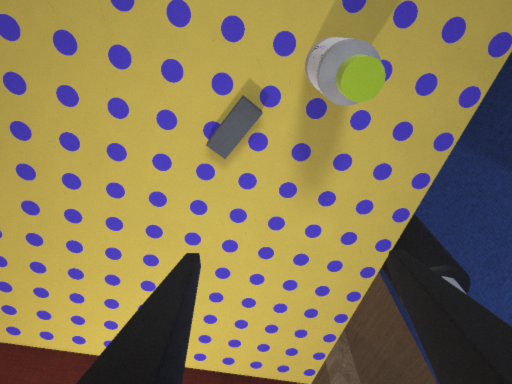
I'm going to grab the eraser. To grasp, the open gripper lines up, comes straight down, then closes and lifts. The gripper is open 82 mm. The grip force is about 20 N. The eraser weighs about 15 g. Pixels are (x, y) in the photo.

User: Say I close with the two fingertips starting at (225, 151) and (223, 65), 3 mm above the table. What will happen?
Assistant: A finger hits the eraser on the way in.
